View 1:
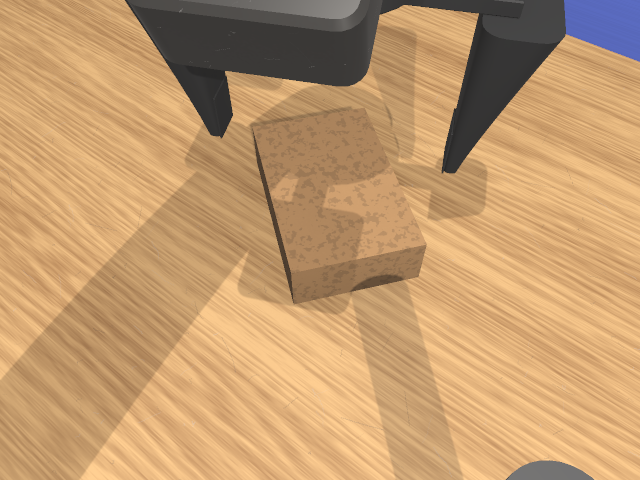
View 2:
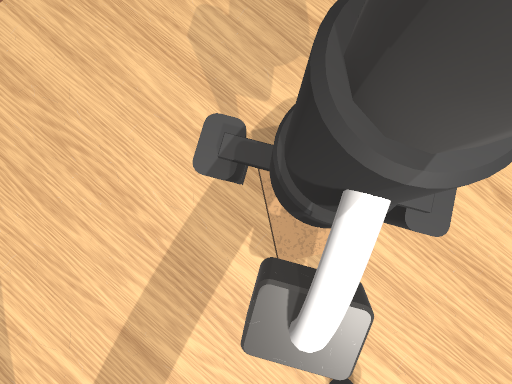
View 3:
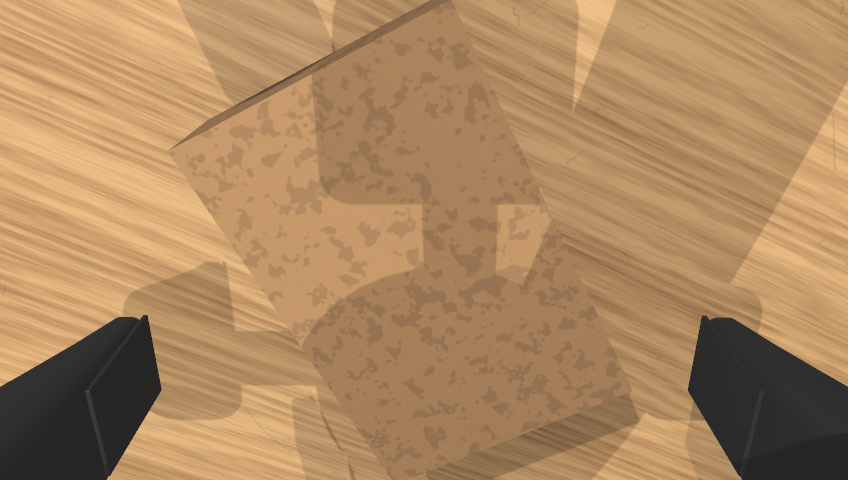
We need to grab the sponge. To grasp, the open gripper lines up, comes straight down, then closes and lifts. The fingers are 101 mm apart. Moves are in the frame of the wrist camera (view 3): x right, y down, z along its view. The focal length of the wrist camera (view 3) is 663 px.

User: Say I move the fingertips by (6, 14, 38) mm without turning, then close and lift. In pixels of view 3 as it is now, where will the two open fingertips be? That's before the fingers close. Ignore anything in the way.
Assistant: (244, 382) and (656, 383)

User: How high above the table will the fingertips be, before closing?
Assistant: 16 mm

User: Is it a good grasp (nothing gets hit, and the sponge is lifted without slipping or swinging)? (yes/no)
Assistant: yes

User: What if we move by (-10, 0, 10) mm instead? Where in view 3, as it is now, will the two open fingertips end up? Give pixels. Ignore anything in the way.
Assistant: (125, 344) and (624, 345)
